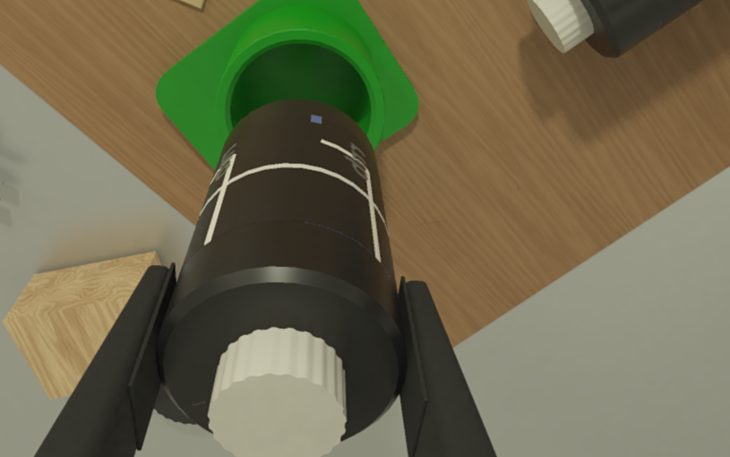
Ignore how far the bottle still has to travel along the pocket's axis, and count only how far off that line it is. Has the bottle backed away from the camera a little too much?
Yes
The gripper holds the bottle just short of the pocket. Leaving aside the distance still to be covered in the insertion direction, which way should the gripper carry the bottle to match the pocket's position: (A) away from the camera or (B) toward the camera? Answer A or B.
B
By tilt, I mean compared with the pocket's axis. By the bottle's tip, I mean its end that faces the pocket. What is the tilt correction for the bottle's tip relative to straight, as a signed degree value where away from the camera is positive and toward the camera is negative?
+2°
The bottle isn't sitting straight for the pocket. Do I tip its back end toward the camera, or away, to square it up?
Toward
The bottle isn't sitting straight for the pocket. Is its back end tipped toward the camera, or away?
Away
